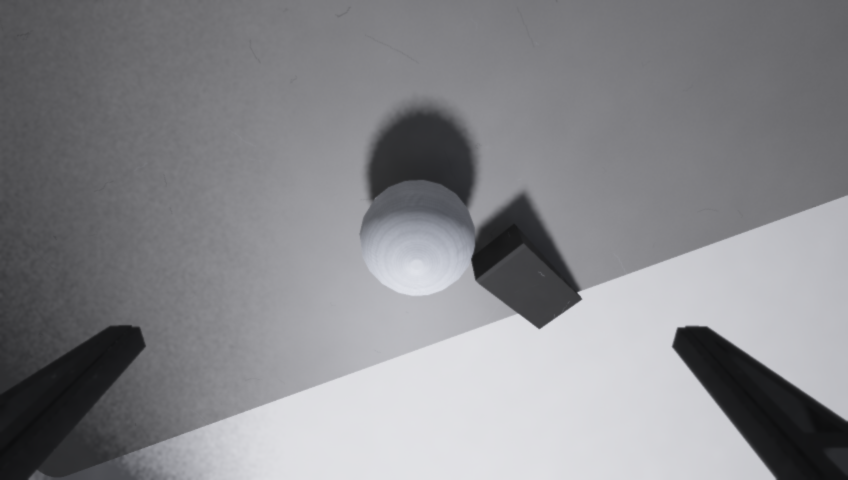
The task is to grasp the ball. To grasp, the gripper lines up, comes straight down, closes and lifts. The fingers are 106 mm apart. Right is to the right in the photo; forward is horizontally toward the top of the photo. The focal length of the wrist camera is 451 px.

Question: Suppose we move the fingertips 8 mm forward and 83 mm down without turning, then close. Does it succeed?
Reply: No
